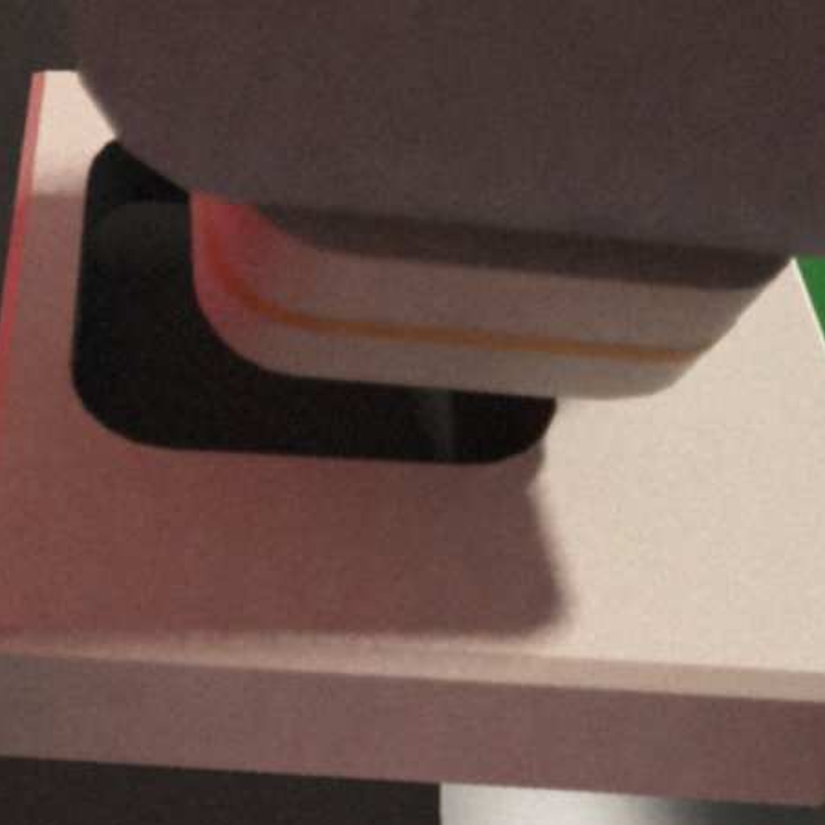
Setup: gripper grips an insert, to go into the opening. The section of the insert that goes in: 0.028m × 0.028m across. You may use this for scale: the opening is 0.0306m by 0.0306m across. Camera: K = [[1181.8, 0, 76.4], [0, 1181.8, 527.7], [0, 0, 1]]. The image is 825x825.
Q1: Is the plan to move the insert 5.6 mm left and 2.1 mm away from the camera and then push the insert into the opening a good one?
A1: No. Tilt the insert's rear end 7 degrees left and 2 degrees away from the camera, pivoting on its tip. Twist it 3 degrees clockwise, as seen from its rear end. Then make that move, and slide it straight in.
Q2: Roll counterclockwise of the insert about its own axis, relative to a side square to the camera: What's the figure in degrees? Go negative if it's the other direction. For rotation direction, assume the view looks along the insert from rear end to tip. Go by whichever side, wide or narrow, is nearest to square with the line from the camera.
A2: 26
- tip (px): (419, 203)
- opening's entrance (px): (305, 275)
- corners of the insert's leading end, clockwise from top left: (190, 26), (592, 70), (684, 408), (204, 367)
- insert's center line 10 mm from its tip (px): (490, 63)
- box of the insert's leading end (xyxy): [190, 26, 684, 408]
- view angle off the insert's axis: 49 degrees
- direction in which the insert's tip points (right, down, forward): [-0.11, 0.48, 0.87]
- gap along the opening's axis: 9.5 mm
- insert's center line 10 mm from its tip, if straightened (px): (466, 52)
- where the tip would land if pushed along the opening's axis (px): (383, 316)
